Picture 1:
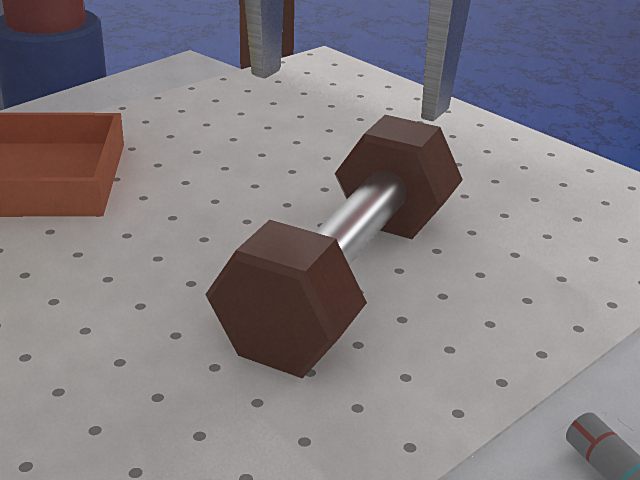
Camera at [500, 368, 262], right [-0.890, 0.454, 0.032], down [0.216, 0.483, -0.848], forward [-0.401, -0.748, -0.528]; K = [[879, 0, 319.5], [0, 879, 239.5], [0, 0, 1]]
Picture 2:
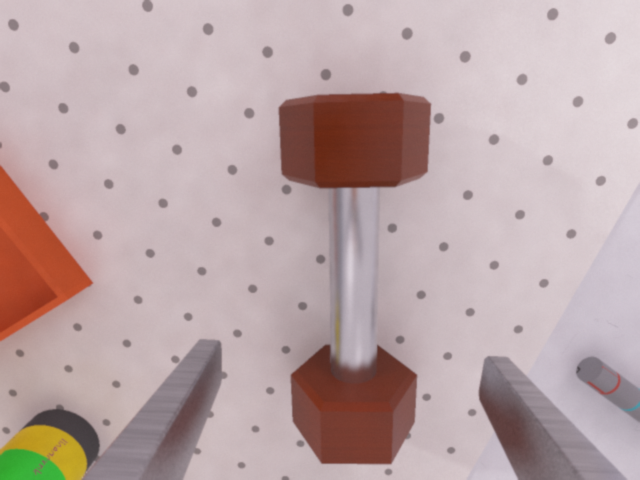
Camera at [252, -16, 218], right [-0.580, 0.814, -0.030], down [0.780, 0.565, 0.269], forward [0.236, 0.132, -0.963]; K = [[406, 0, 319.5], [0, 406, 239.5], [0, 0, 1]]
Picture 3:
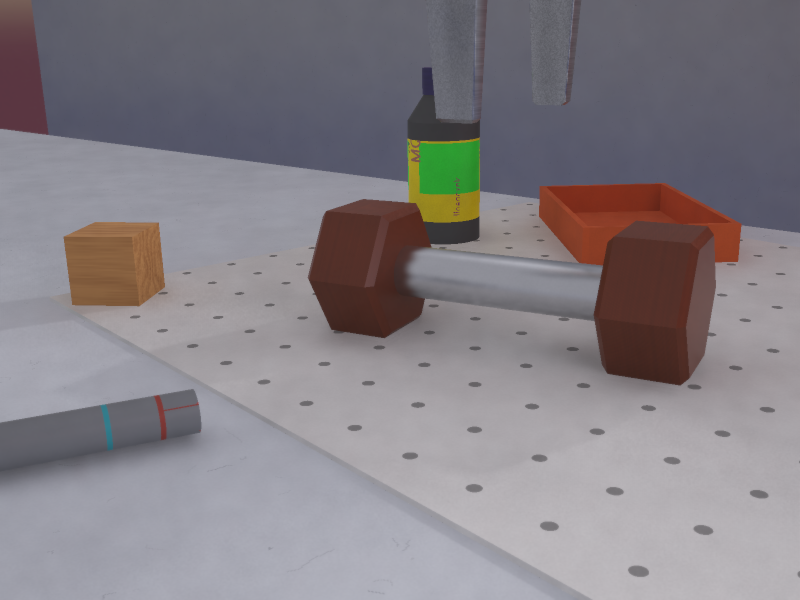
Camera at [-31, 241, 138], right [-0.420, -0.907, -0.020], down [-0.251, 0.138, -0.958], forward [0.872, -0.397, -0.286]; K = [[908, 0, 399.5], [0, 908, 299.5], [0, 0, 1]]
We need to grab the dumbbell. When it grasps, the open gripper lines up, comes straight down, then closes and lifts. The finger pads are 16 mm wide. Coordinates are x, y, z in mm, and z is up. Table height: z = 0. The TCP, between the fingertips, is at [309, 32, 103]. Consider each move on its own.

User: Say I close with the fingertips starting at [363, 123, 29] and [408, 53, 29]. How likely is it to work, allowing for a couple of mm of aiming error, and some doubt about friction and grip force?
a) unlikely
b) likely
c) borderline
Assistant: a

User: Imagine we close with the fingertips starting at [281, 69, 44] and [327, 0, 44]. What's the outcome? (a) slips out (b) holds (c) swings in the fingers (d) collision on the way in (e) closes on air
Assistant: e

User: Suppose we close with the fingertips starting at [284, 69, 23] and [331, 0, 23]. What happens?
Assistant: It's held firmly, and lifts cleanly.

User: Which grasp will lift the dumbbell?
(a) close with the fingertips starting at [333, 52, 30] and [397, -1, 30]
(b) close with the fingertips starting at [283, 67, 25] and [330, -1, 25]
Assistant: (b)
